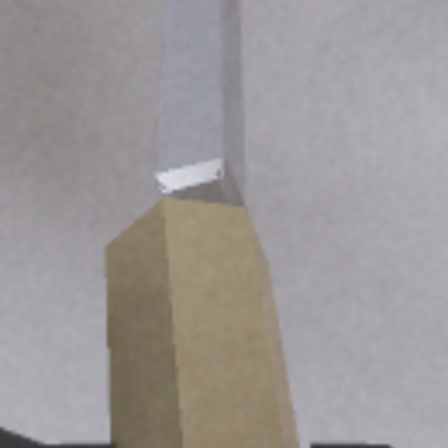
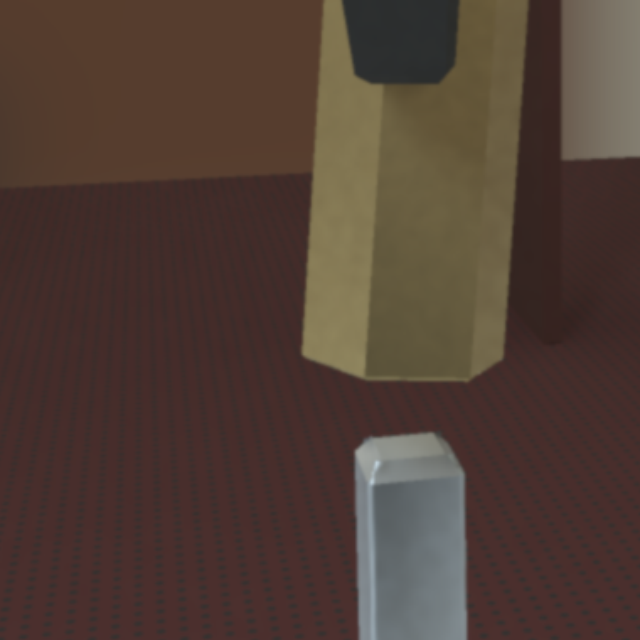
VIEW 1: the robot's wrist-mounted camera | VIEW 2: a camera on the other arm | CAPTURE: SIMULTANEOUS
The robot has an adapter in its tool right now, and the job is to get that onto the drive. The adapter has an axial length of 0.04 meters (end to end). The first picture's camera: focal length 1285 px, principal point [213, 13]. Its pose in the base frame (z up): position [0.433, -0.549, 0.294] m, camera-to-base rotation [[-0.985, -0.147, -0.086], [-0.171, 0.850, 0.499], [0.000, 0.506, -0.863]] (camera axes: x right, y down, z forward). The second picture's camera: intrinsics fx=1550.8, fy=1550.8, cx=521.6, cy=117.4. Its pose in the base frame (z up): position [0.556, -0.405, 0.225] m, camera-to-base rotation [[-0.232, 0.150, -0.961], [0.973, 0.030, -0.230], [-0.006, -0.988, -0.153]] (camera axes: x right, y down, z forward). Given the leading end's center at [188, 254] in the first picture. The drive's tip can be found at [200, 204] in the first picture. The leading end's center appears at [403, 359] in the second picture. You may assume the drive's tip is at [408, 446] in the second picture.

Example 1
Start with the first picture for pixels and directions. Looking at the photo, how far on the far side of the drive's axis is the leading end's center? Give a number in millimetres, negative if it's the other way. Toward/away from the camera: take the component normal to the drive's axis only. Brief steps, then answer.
The first picture: leading end at [188, 254], drive at [200, 204]
The second picture: leading end at [403, 359], drive at [408, 446]
Let g be the gap along the axis, d the offset away from the first picture's camera, and s the offset to the right in the first picture
s ≈ -1.4 mm
In the first picture it looks 5.8 mm out along the axis: 0.63 g + 0.78 d + 0.01 s = 5.8
In the second picture it looks 8.3 mm out along the axis: 0.94 g - 0.06 d + 0.35 s = 8.3
Solving: g = 9.3 mm, d = -0.1 mm
=> -0.1
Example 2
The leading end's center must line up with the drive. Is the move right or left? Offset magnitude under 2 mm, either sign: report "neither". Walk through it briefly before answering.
Leading end at [188, 254], drive at [200, 204]
Gap along the axis ≈ 9.3 mm
Pushed straight on, it lands at [189, 203]
Its miss has a component of 11.6 px left
Scale that way ≈ 8.15 px/mm
Offset = 11.6 / 8.15 = 1.4 mm
=> neither
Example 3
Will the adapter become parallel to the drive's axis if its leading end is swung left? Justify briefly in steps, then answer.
Leading end at [188, 254]
20 mm back along its center line: [201, 392]
If it were straight, that would be at [184, 383]
The difference has a component of 17.2 px right
At about 9.68 px/mm, that's 17.2 / 9.68 = 1.8 mm
Its rear end leans asin(1.8 / 20) = 5° that way, so its leading end points left
=> no
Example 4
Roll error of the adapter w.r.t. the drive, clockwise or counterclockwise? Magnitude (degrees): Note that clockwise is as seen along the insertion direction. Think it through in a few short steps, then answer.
Across its leading end, its midline runs from [118, 273] to [258, 235]
Matched to the drive, that would run from [119, 274] to [257, 234]
So it's rolled about 1° clockwise
=> clockwise, 1°
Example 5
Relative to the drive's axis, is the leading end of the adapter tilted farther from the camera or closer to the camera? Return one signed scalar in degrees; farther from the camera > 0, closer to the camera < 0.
-4
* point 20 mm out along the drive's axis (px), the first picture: [199, 320]
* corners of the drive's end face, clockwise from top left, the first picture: [160, 187], [221, 172], [240, 220], [180, 235]
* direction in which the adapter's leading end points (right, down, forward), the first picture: [-0.09, -0.56, 0.82]
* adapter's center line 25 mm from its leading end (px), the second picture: [420, 101]
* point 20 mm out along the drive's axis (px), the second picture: [405, 248]
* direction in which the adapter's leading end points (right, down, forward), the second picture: [-0.07, 1.00, 0.07]
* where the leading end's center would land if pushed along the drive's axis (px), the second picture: [405, 451]
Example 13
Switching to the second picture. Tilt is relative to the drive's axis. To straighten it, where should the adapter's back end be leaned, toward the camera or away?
It should be leaned toward the camera.
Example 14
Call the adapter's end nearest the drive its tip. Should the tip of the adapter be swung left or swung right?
It should be swung right.
